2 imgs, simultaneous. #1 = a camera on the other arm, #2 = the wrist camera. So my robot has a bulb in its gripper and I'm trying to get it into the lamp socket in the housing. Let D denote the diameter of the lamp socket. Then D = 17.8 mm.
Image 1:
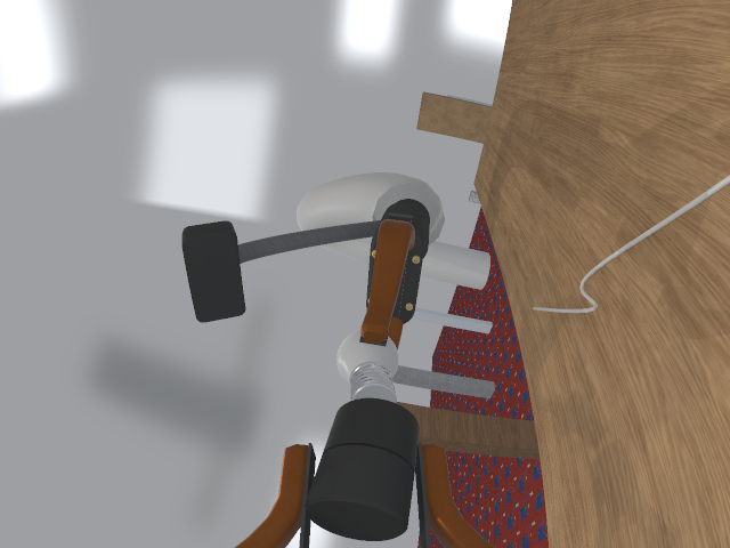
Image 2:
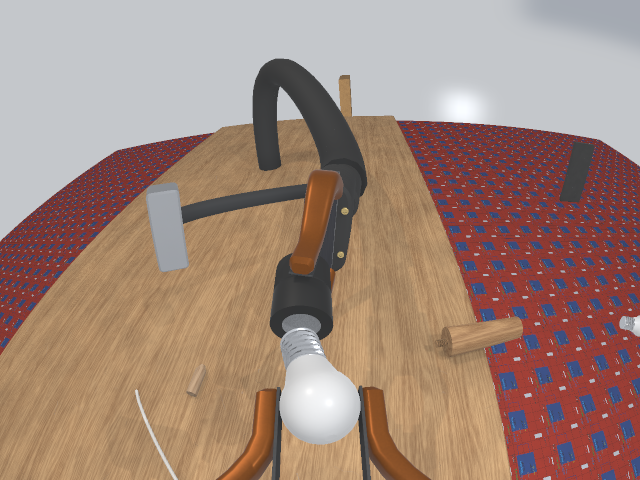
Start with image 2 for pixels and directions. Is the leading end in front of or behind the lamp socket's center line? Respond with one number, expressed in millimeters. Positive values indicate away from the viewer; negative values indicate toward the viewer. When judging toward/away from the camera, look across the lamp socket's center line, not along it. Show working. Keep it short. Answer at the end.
Image 2: leading end at (299, 341), lamp socket at (301, 326)
Image 1: leading end at (374, 403), lamp socket at (376, 427)
Let g be the gap along the axis, d the offset away from image 2's camera, and s the offset to the right in image 2
s ≈ -0.8 mm
In image 2 it looks 6.8 mm out along the axis: 0.8 g + 0.6 d = 6.8
In image 1 it looks -2.7 mm across the axis (right is positive): 0.99 d + 0.12 s = -2.7
Solving: g = 10.5 mm, d = -2.6 mm
Answer: -2.6
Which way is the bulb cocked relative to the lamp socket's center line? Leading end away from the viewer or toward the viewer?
Away
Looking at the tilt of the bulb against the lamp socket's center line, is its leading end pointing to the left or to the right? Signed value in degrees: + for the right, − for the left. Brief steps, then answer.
Leading end at (299, 341)
30 mm back along its center line: (316, 395)
If it were straight, that would be at (297, 406)
The difference has a component of 18.6 px to the right
At about 2.77 px/mm, that's 18.6 / 2.77 = 6.7 mm
Its back end leans asin(6.7 / 30) = 13° that way, so its leading end points to the left
Answer: -13
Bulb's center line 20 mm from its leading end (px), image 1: (370, 376)
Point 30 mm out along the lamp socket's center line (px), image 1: (388, 370)
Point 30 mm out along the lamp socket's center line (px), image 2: (299, 385)
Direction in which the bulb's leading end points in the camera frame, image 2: [-0.25, -0.39, 0.88]
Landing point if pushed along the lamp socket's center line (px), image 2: (299, 322)
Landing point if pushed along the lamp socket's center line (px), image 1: (369, 424)
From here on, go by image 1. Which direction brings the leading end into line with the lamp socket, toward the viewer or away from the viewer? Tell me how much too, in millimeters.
0.5 mm away
